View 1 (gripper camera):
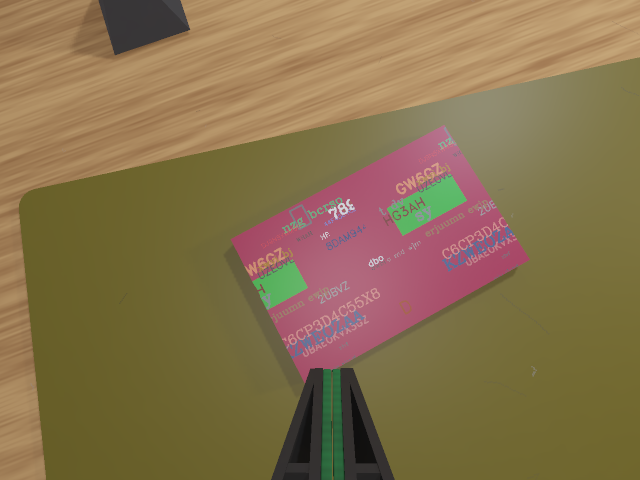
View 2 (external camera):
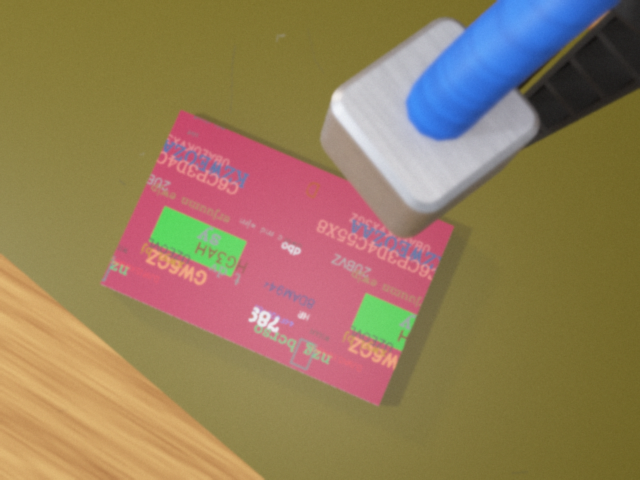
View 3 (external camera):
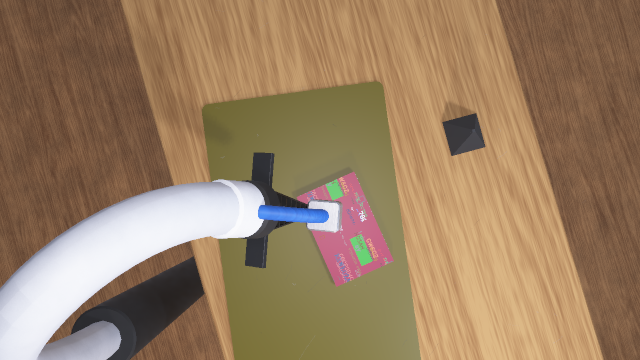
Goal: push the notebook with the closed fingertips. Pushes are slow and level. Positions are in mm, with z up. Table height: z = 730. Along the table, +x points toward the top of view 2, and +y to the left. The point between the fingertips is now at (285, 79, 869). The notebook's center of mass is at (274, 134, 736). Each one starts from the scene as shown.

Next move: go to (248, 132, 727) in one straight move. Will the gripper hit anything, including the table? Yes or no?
Yes

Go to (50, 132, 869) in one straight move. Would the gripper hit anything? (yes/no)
no

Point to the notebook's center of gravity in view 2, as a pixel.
(278, 256)

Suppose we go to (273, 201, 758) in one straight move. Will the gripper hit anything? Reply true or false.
false

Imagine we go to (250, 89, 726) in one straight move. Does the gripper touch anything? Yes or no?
Yes

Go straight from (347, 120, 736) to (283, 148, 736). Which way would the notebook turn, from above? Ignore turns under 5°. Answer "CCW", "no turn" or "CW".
CCW

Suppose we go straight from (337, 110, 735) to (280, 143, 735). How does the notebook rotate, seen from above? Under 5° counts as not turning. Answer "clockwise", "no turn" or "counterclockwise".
counterclockwise

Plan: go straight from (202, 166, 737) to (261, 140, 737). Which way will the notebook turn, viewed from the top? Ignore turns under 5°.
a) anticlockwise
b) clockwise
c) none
c

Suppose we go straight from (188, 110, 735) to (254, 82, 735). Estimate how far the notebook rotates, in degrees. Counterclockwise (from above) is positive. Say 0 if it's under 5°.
31

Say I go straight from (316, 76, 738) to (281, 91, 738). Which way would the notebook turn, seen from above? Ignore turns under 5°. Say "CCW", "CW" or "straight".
CW
